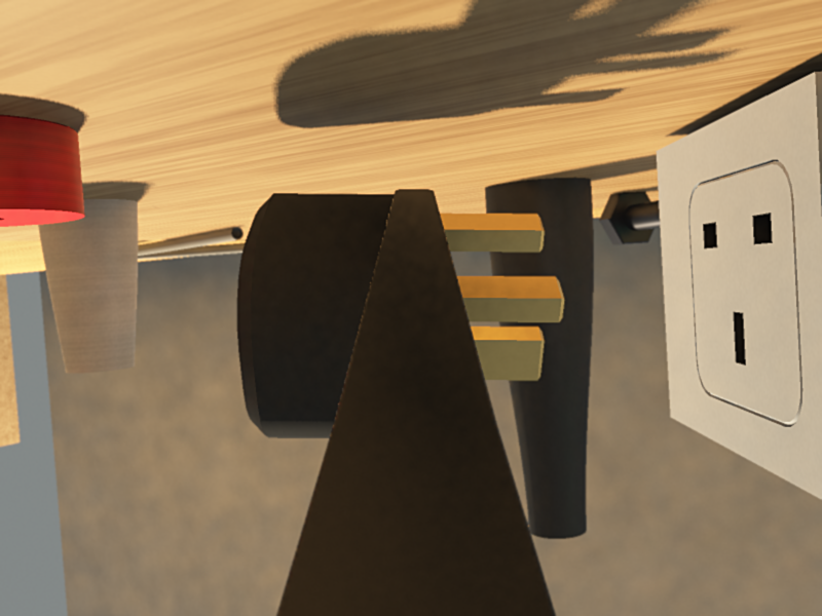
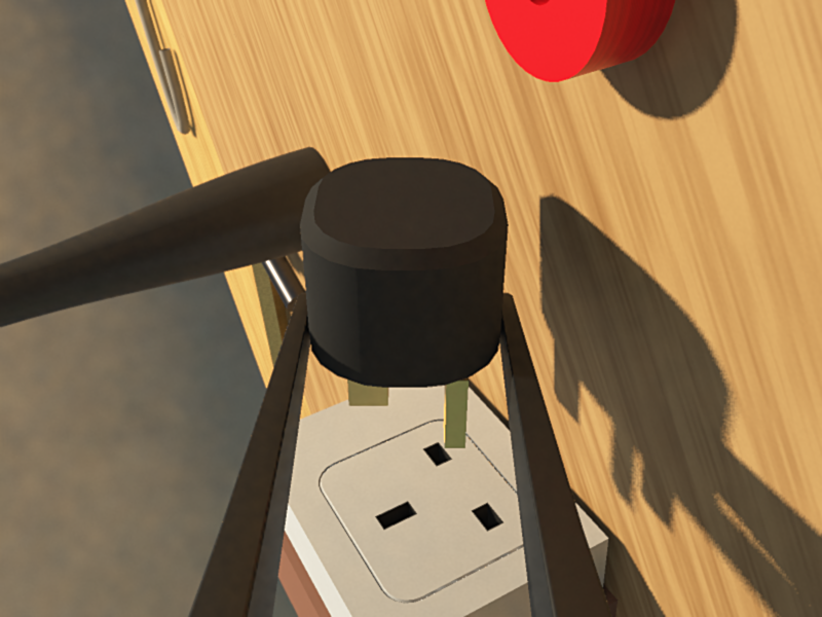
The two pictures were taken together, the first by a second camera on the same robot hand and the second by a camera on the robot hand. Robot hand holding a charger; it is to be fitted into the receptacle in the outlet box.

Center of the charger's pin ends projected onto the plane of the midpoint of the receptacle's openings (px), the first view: (734, 303)
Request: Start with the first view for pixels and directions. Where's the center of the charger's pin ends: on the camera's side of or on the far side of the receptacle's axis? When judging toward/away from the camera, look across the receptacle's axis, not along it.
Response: Far side
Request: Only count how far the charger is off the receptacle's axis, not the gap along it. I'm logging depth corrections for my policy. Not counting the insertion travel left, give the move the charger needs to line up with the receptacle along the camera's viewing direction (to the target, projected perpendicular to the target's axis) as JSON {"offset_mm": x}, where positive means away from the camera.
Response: {"offset_mm": -1.5}
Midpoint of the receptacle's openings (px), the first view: (736, 291)
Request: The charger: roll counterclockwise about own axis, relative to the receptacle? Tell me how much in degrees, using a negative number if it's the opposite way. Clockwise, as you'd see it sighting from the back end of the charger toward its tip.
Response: -28.7
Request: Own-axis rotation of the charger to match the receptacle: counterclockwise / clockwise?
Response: Counterclockwise
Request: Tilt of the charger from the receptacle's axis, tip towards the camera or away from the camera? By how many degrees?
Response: Away, 0.2 deg
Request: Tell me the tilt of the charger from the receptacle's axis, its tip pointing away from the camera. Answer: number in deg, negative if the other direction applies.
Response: 0.2
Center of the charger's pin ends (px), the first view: (544, 315)
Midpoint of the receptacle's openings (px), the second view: (425, 501)
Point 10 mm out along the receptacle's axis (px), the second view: (422, 471)
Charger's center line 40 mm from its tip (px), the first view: (298, 313)
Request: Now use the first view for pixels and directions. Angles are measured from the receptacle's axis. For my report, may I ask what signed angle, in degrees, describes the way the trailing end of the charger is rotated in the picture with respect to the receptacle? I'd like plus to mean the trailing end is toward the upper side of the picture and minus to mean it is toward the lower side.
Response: +4.2°
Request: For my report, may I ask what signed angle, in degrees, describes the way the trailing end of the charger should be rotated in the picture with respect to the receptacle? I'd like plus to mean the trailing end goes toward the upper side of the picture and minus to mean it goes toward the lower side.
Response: -4.2°
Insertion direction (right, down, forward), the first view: [1.00, -0.07, 0.00]
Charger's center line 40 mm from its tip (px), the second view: (404, 231)
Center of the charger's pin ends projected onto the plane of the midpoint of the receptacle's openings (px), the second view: (415, 500)
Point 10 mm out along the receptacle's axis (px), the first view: (674, 295)
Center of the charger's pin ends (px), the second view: (405, 401)
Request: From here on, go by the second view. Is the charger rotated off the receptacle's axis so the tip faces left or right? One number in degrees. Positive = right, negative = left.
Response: -3.8
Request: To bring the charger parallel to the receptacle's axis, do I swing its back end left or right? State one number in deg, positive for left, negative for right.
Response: 3.8
